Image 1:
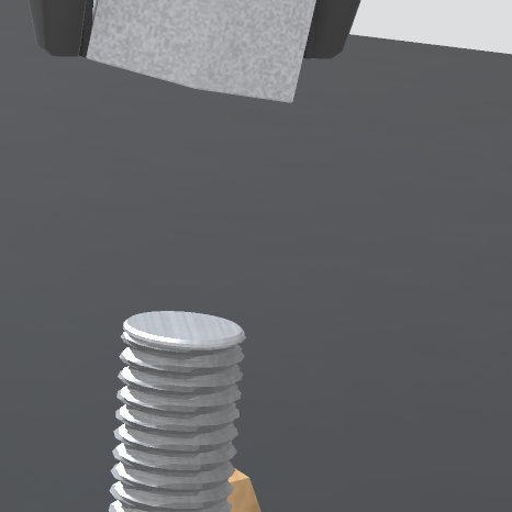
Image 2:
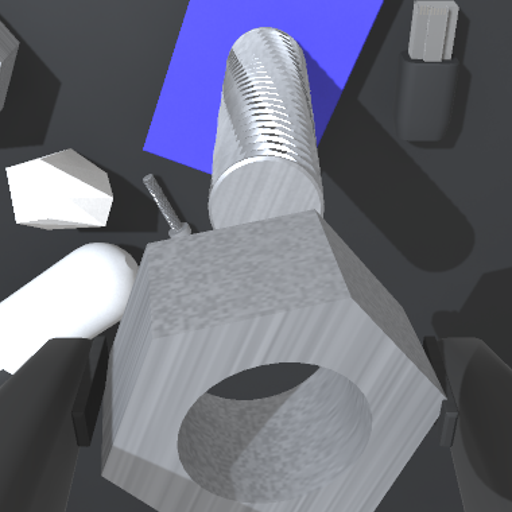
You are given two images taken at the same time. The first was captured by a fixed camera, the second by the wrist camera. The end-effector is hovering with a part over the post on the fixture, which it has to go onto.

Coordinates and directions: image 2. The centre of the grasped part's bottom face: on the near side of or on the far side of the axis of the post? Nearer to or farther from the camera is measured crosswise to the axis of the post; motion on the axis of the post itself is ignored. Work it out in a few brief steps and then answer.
Image 2: leading end at [253, 337], post at [266, 211]
Image 1: leading end at [184, 73], post at [184, 325]
Let g be the gap along the axis, d the offset away from image 2's camera, and s the offset to the right in image 2
s ≈ -1.9 mm
In image 2 it looks 18.1 mm out along the axis: 0.46 g + 0.89 d + 0.01 s = 18.1
In image 1 it looks 46.5 mm out along the axis: 0.97 g - 0.22 d + 0.11 s = 46.5
Solving: g = 47.2 mm, d = -4.1 mm
So: near side
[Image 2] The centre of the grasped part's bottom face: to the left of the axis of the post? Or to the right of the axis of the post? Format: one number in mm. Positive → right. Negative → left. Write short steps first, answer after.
Leading end at [253, 337], post at [266, 211]
Gap along the axis ≈ 47.2 mm
Pushed straight on, it lands at [256, 192]
Its miss has a component of 9.6 px left
Scale that way ≈ 5.07 px/mm
Offset = 9.6 / 5.07 = 1.9 mm
So: -1.9
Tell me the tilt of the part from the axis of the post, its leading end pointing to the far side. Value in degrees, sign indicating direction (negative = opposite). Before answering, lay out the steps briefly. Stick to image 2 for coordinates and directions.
If it were straight, the part would be seen about 37° from end-on
It's seen about 39° from end-on
Its rear end leans 39 - 37 = 2° to the far side, so its leading end points to the near side
So: -2
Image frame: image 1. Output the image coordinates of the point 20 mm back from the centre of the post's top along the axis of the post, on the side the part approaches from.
[192, 221]
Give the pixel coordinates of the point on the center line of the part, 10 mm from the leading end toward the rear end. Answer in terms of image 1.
[196, 20]
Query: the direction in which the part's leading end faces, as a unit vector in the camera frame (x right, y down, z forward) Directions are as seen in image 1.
[-0.22, 0.95, 0.23]
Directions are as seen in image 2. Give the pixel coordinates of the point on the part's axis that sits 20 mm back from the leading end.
[275, 435]
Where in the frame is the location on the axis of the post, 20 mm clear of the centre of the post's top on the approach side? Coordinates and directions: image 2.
[266, 264]
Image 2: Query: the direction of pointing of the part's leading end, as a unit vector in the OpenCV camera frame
[-0.15, -0.61, 0.78]
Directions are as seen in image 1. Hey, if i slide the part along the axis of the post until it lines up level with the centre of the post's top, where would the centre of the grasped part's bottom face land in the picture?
[166, 320]
